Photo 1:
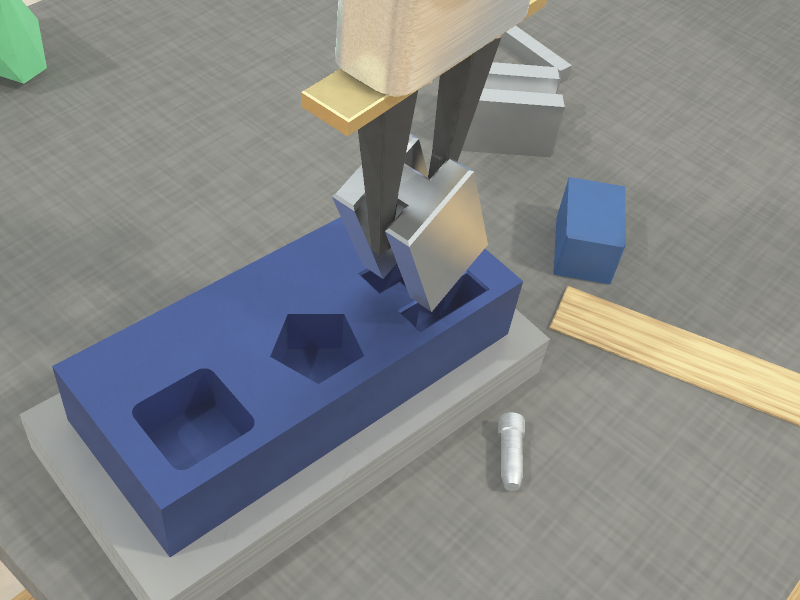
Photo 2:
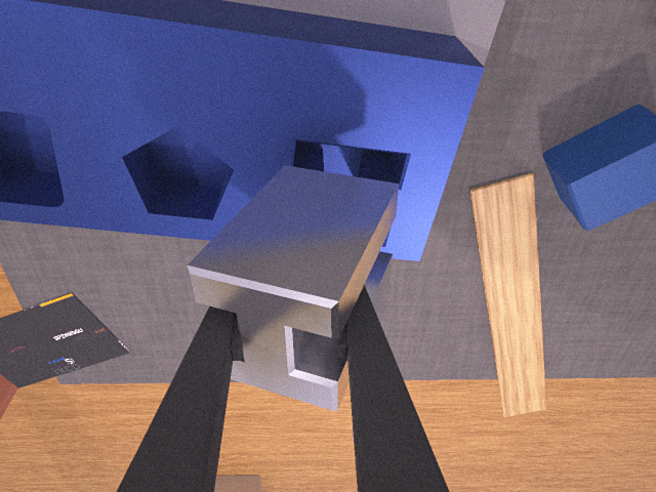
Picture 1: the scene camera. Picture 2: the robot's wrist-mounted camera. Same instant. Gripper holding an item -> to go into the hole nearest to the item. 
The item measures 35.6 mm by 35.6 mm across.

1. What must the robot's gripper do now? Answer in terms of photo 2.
Swing the item's rear end 21° to the right and 4° away from the viewer, pivoting on its tip. Turn it 9° clockwise, as seen from its rear end. Shift the item 0.17 cm to the right. Then push it straight in.
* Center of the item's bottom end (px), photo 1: (425, 256)
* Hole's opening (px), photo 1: (424, 281)
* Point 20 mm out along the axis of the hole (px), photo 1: (429, 247)
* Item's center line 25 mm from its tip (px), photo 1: (415, 225)
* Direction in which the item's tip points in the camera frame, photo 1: [0.17, 0.42, 0.89]
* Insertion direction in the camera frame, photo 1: [-0.10, 0.65, 0.75]
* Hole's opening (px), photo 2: (343, 197)
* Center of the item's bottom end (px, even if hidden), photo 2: (340, 223)
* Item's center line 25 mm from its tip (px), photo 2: (311, 268)
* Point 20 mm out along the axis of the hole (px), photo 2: (346, 231)
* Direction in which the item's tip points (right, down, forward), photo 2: [0.34, -0.55, 0.77]
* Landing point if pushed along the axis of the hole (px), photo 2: (338, 196)
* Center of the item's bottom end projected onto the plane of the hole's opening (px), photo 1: (420, 283)
